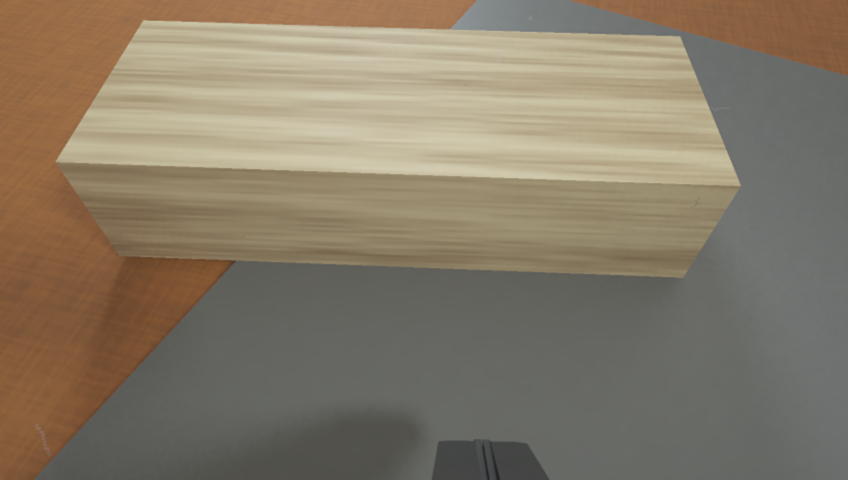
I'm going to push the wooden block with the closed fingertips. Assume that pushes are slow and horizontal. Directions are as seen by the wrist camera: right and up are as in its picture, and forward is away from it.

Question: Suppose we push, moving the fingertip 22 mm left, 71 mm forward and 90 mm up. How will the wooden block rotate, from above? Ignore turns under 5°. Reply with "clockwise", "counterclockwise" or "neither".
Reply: neither

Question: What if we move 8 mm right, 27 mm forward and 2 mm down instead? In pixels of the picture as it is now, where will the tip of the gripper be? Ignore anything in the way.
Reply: (506, 417)
